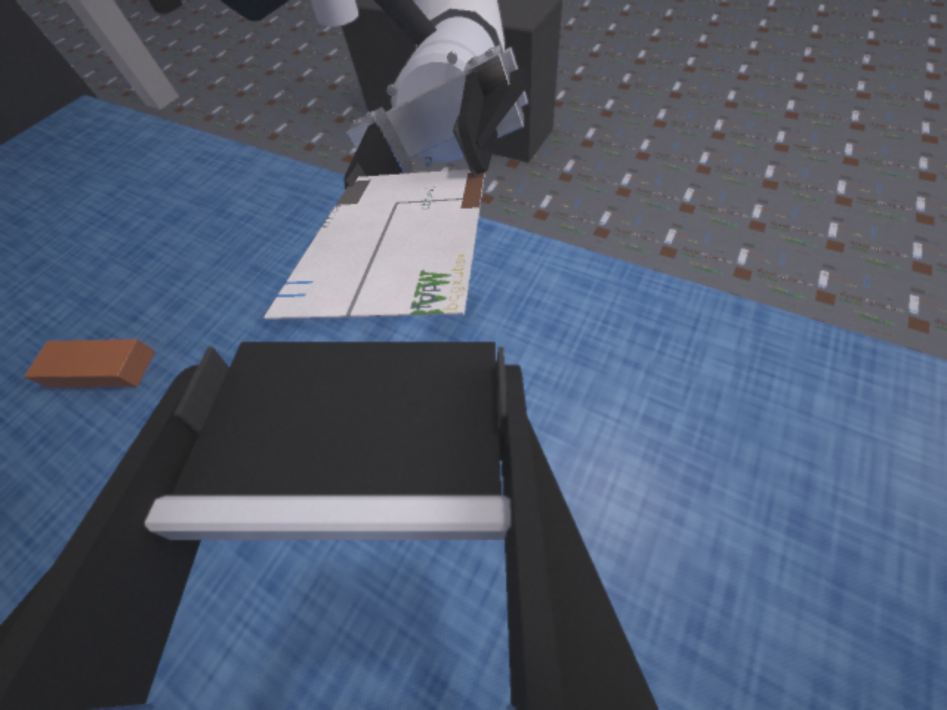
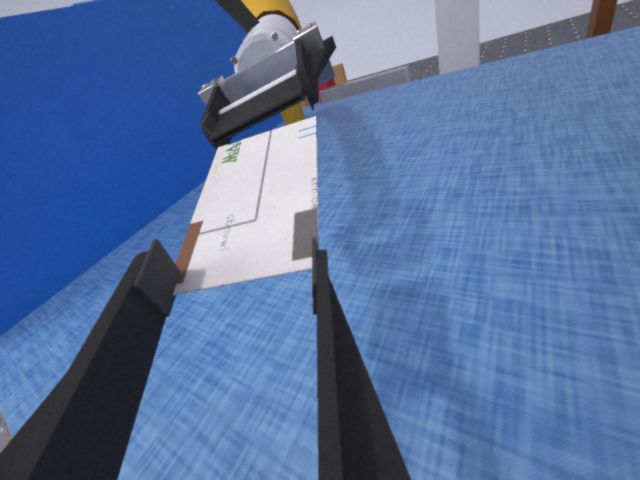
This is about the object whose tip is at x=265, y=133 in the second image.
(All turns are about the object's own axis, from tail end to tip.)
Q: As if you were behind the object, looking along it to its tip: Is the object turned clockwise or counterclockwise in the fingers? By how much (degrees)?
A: Counterclockwise, 18°

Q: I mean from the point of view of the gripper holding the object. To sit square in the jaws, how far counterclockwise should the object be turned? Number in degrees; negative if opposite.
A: -18

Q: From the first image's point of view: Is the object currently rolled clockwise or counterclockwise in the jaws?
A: Clockwise

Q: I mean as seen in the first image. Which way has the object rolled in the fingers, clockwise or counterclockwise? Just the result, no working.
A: Clockwise

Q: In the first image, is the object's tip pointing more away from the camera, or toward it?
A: Toward
